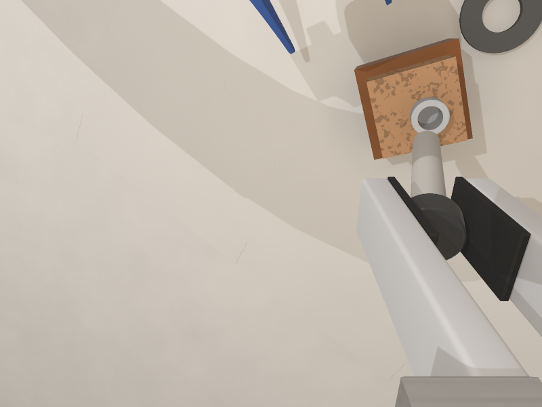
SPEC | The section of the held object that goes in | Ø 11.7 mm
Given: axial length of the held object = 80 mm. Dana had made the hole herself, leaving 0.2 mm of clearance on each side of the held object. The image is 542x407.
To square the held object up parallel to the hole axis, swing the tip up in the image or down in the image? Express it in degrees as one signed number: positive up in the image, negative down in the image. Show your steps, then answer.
Tip at (426, 142)
50 mm back along its center line: (427, 190)
If it were straight, that would be at (441, 176)
The difference has a component of 15.5 px down in the image
At about 2.68 px/mm, that's 15.5 / 2.68 = 5.8 mm
Its back end leans asin(5.8 / 50) = 7° that way, so its tip points up in the image
=> -7
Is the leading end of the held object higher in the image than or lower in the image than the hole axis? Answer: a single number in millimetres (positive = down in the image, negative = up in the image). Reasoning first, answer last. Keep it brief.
Tip at (426, 142), hole at (430, 118)
Gap along the axis ≈ 20.5 mm
Pushed straight in, it lands at (421, 133)
Its miss has a component of 15.3 px down in the image
Scale that way ≈ 1.98 px/mm
Offset = 15.3 / 1.98 = 7.7 mm
=> 7.7
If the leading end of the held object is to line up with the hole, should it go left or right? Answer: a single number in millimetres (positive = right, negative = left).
2.9
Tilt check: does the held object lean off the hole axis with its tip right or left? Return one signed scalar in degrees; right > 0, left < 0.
4
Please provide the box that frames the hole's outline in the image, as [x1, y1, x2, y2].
[417, 106, 443, 130]
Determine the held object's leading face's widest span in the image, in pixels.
27
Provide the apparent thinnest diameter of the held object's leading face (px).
23
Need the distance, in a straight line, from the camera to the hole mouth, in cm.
21.6 cm
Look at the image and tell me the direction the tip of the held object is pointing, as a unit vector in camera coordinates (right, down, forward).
[0.32, -0.48, 0.82]
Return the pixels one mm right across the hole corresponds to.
2.1
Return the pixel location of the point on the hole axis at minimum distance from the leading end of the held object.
(435, 126)
